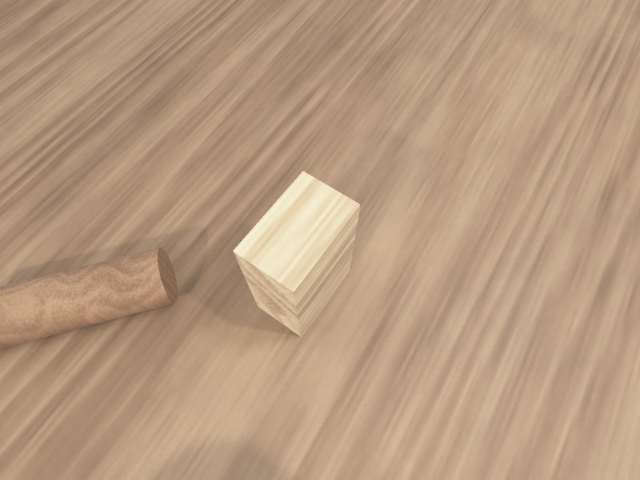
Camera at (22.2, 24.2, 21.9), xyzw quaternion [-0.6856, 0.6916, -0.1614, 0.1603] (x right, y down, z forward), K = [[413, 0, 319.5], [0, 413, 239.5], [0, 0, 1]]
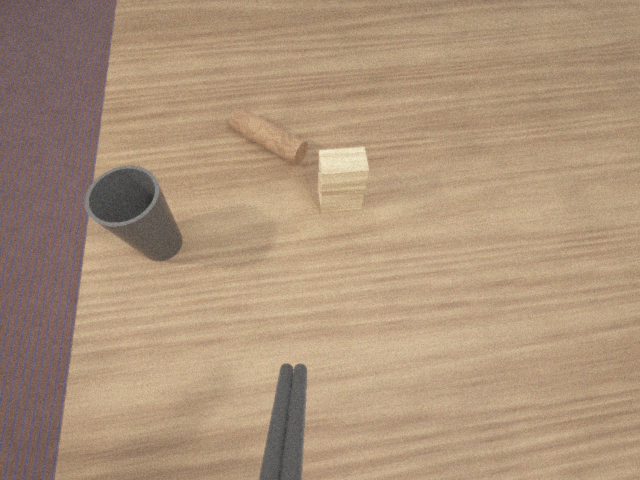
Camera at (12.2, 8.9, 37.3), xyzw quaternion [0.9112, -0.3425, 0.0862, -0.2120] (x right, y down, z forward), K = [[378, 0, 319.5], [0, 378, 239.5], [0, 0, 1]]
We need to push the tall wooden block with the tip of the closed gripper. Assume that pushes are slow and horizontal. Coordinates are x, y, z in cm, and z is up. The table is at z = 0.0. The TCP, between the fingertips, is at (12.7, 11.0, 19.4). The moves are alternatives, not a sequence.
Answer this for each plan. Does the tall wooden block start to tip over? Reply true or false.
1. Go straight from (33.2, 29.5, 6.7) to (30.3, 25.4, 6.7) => true
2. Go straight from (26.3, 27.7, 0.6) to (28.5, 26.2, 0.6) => false
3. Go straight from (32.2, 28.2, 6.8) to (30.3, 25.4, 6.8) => true
